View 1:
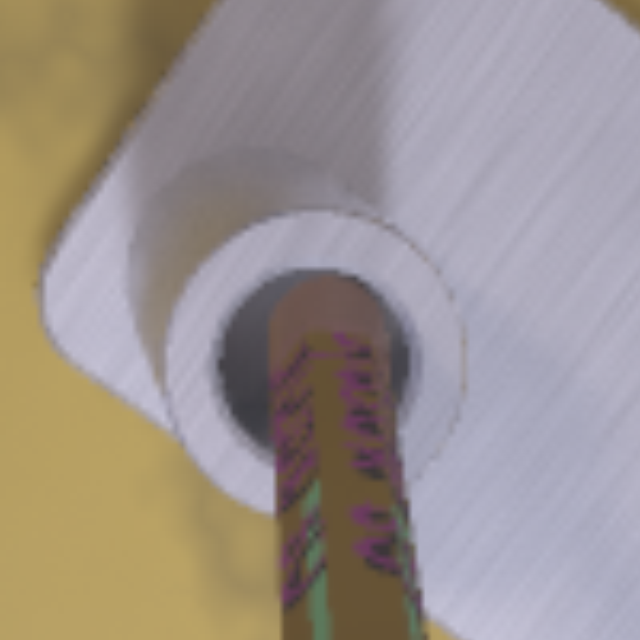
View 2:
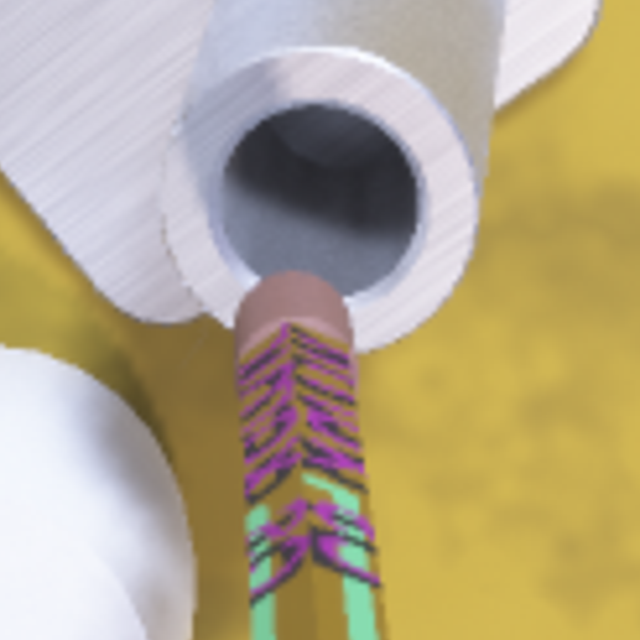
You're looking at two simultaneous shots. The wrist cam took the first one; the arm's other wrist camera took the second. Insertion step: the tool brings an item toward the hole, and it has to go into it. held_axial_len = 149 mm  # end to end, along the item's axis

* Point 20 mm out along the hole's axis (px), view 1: x=340, y=402
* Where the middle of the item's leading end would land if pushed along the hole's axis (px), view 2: x=306, y=263
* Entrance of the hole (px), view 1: x=315, y=367
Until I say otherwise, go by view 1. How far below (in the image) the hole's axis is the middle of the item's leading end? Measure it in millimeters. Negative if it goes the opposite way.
-5
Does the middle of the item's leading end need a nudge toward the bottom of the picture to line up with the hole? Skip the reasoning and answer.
Yes
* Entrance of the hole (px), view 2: x=317, y=208
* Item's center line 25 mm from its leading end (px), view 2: x=301, y=421
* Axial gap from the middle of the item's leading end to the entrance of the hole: 14 mm
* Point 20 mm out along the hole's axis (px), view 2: x=296, y=302
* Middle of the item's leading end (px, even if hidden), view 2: x=292, y=327
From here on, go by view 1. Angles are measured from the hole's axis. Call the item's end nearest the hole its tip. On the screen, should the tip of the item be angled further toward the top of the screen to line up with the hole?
No
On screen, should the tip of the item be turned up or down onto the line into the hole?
down
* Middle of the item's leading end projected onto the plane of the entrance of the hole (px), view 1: x=310, y=310
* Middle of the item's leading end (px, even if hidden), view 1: x=326, y=331
